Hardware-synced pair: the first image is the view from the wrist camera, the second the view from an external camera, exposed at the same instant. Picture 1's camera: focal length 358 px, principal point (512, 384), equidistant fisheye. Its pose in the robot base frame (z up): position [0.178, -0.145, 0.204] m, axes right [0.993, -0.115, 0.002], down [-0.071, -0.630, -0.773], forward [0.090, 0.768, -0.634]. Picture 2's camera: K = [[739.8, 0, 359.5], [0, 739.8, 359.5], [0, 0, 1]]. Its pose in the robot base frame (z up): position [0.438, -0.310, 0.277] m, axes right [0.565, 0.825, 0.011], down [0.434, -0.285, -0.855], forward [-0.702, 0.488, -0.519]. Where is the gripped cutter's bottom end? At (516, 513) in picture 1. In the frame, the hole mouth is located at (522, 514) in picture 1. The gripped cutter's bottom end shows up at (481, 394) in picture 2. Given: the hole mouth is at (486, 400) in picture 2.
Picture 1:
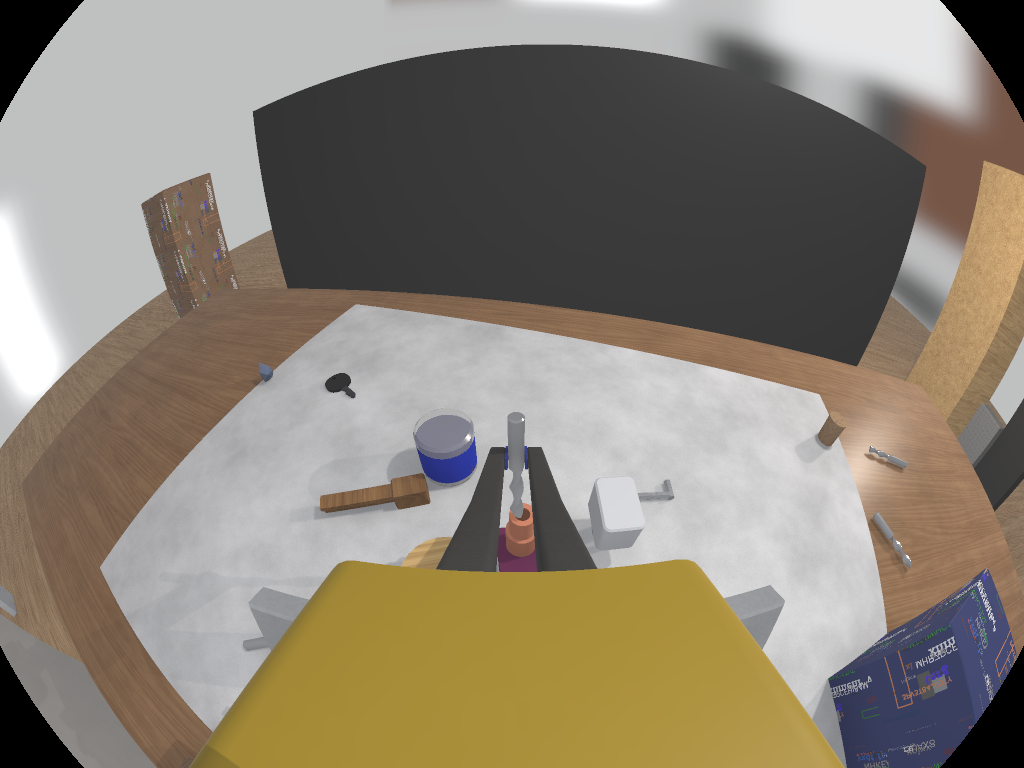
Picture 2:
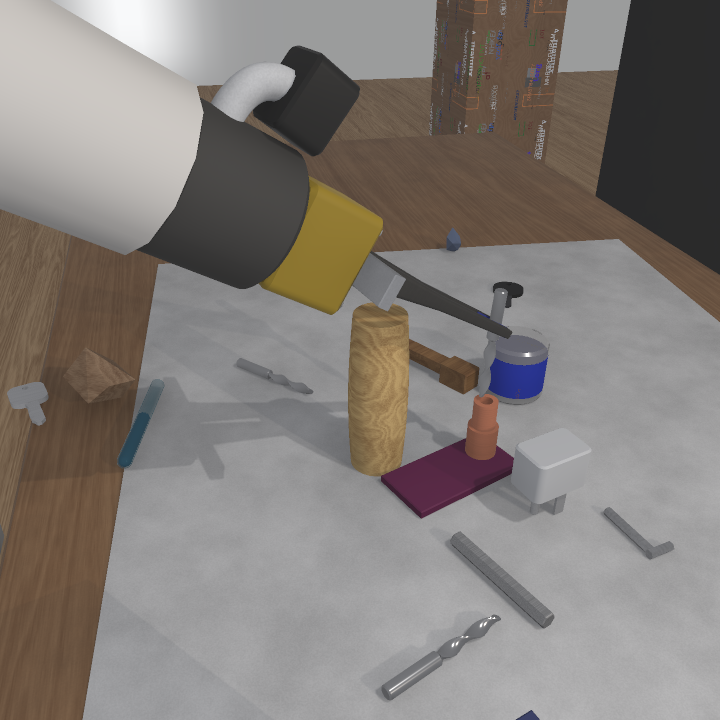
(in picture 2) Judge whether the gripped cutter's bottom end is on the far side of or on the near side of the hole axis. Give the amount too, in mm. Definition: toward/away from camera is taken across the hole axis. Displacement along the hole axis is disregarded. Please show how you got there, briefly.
Picture 2: bottom at (481, 394), hole at (486, 400)
Picture 1: bottom at (516, 513), hole at (522, 514)
Let g be the gap along the axis, d the offset away from picture 2's camera, and s the offset to the right in picture 2
s ≈ -2.8 mm
In picture 2 it looks 3.1 mm out along the axis: 0.83 g + 0.55 d = 3.1
In picture 1 it looks -3.1 mm across the axis (right is positive): -0.81 d + 0.59 s = -3.1
Solving: g = 2.6 mm, d = 1.8 mm
Answer: Far side, 1.8 mm
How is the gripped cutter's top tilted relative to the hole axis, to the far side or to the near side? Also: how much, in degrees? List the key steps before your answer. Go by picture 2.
Bottom at (481, 394)
50 mm back along its center line: (496, 314)
If it were straight, that would be at (490, 316)
The difference has a component of 2.9 px to the far side
At about 0.86 px/mm, that's 2.9 / 0.86 = 3.4 mm
Its top leans asin(3.4 / 50) = 4° that way, so its bottom points to the near side
Answer: Far side, 4°
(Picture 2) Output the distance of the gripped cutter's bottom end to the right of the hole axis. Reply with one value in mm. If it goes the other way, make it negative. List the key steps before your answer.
Bottom at (481, 394), hole at (486, 400)
Gap along the axis ≈ 2.5 mm
Pushed straight in, it lands at (481, 398)
Its miss has a component of 5.0 px left
Scale that way ≈ 1.79 px/mm
Offset = 5.0 / 1.79 = 2.8 mm
Answer: -2.8
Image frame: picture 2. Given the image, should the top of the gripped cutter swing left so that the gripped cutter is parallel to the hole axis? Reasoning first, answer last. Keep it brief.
Bottom at (481, 394)
50 mm back along its center line: (496, 314)
If it were straight, that would be at (490, 316)
The difference has a component of 5.7 px right
At about 1.9 px/mm, that's 5.7 / 1.9 = 3.0 mm
Its top leans asin(3.0 / 50) = 3° that way, so its bottom points left
Answer: Yes
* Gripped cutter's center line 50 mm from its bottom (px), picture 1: (516, 443)
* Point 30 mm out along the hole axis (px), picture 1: (524, 481)
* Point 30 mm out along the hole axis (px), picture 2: (491, 355)
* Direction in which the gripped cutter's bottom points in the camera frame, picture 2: [-0.08, 0.88, 0.47]
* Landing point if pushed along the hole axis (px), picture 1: (516, 516)
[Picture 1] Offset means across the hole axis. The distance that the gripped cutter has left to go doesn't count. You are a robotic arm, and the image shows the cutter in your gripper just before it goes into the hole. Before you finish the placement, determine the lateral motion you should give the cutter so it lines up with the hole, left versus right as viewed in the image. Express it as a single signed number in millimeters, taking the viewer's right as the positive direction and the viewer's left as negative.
+3.1 mm
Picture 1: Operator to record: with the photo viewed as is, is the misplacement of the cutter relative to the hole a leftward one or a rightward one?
Leftward
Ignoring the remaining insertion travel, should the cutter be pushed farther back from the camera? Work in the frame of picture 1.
Yes.
